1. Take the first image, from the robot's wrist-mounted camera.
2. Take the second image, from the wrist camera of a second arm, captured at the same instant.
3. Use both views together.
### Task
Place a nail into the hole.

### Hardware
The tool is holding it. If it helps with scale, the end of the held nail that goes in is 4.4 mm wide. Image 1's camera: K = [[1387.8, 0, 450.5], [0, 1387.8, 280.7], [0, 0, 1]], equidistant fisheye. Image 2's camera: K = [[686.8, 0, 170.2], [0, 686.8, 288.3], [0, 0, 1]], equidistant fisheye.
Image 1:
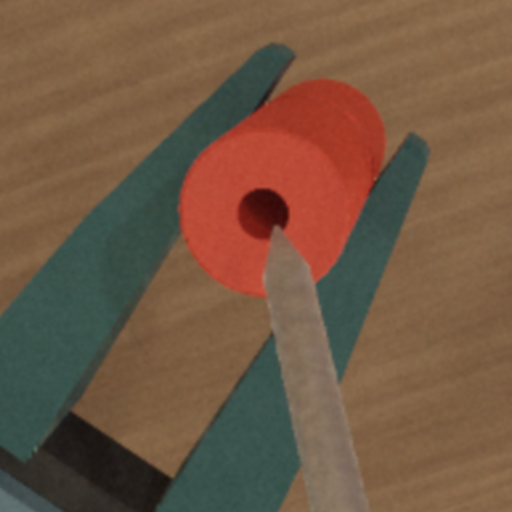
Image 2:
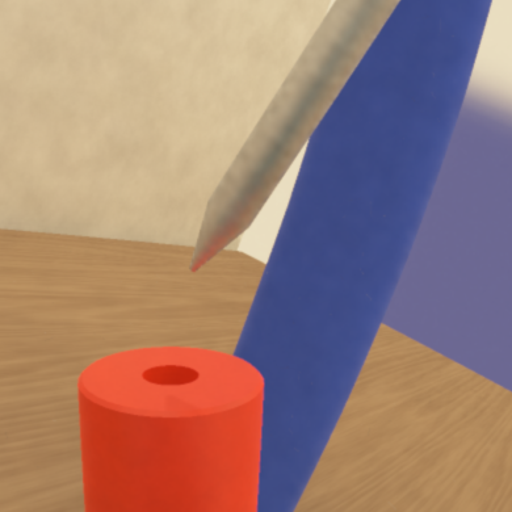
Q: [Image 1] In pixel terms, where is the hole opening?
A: (263, 214)

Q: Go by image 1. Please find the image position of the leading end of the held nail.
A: (276, 228)

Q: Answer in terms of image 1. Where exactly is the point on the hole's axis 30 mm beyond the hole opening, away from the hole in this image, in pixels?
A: (204, 286)

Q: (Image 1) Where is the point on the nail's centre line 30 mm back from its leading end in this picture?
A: (332, 477)

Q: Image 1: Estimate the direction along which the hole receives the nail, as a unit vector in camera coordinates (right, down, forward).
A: [0.02, -0.24, 0.97]

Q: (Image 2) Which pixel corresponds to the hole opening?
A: (170, 374)

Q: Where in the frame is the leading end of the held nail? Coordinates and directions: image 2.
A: (192, 269)

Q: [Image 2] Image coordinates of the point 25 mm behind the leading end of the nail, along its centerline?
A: (344, 36)

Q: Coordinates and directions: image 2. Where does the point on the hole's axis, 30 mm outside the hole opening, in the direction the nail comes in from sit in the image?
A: (170, 42)

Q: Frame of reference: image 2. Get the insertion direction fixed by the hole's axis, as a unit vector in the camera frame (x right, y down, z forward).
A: [0.00, 0.97, 0.24]

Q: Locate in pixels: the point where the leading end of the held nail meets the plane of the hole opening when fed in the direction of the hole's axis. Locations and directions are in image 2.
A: (191, 367)

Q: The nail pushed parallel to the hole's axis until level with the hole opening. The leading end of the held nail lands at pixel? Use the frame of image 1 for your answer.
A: (290, 208)

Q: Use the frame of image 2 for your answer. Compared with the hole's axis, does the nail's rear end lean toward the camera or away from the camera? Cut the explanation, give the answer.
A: Toward

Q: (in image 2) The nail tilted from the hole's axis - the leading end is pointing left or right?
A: Left

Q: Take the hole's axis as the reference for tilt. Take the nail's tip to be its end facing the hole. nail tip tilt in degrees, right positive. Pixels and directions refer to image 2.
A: -29

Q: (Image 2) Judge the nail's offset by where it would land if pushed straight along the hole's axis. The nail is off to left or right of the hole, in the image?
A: Right

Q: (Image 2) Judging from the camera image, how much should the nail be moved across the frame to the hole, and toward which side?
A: 2.0 mm toward the left

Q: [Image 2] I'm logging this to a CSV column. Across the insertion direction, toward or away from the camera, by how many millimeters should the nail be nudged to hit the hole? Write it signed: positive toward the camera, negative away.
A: 2.1

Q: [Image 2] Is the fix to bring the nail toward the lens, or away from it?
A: Toward the lens, 2.1 mm.
